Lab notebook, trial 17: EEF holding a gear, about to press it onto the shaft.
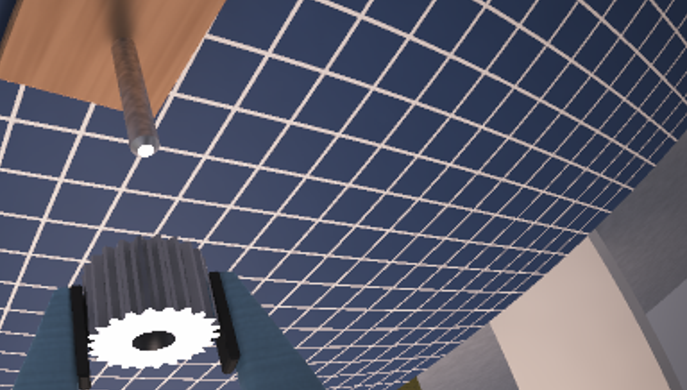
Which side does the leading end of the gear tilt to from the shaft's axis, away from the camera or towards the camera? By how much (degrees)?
0°
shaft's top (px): (146, 150)
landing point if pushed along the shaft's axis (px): (130, 191)
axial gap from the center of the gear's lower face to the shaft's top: 20 mm
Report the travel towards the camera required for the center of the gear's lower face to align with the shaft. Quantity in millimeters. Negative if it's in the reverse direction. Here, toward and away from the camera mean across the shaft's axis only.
+10
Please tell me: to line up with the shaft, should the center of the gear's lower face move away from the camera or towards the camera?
towards
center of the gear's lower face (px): (144, 272)
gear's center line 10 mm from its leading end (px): (150, 321)
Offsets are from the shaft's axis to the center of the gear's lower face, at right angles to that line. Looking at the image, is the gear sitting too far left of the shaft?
Yes
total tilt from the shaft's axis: 1°
